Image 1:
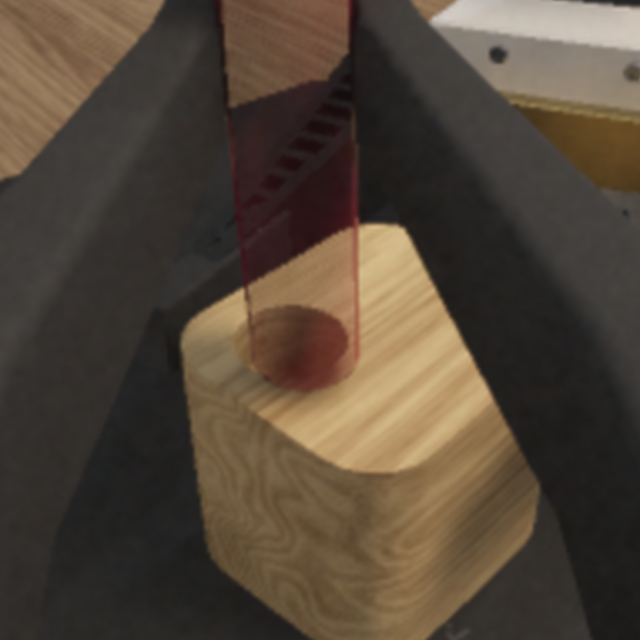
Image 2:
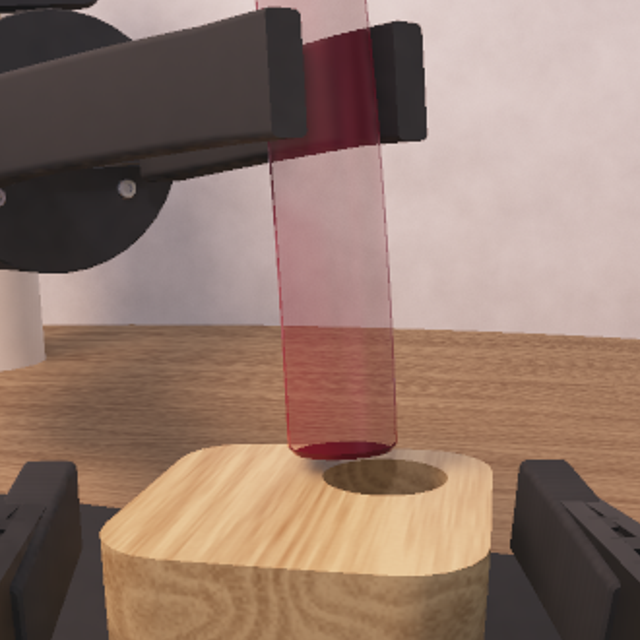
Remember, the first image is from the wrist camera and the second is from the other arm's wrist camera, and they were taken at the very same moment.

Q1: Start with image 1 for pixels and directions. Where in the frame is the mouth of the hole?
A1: (290, 340)

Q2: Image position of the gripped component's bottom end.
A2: (306, 356)

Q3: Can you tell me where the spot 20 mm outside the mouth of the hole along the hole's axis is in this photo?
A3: (286, 243)

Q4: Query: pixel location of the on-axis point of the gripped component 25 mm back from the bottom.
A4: (298, 238)

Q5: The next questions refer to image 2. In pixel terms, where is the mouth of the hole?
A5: (385, 476)

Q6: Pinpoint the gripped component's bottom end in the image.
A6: (342, 450)

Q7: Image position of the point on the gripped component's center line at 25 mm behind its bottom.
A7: (334, 281)

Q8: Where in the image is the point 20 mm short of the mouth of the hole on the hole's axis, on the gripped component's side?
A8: (385, 339)

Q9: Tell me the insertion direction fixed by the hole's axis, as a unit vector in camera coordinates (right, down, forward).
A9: [0.06, 0.96, 0.29]

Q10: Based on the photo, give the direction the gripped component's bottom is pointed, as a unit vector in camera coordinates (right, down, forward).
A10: [0.08, 0.98, 0.20]

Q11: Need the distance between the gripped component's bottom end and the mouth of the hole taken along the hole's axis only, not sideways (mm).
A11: 2.7

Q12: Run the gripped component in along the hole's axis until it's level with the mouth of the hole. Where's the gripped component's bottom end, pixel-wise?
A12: (342, 468)

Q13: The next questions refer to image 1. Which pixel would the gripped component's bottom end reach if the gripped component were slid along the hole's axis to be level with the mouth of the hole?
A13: (306, 369)

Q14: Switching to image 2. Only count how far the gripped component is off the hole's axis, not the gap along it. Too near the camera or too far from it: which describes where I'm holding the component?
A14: Too far from it.

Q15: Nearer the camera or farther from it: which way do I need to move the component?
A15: Nearer the camera.

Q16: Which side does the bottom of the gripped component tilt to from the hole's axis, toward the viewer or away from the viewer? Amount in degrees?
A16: 4.5° toward

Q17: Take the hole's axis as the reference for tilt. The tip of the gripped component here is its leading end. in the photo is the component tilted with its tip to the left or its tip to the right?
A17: right

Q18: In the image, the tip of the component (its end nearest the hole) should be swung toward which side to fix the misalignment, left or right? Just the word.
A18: left

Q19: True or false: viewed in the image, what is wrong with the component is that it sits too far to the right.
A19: False

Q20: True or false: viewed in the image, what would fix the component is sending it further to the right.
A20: True

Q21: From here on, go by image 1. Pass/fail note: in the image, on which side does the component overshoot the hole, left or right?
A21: Right

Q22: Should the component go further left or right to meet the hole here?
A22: left
